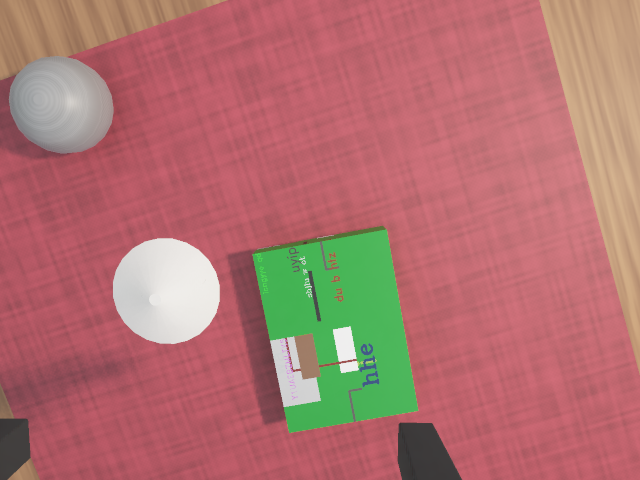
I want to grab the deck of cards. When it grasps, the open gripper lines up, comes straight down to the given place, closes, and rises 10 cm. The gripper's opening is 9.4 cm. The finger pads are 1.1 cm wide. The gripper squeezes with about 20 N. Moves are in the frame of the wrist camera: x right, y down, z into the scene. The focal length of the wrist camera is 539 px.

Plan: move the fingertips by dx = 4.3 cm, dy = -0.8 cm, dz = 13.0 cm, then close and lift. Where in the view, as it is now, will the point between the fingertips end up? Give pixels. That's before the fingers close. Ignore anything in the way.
(351, 326)

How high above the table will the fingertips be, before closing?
0.7 cm

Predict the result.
It's held firmly, and lifts cleanly.
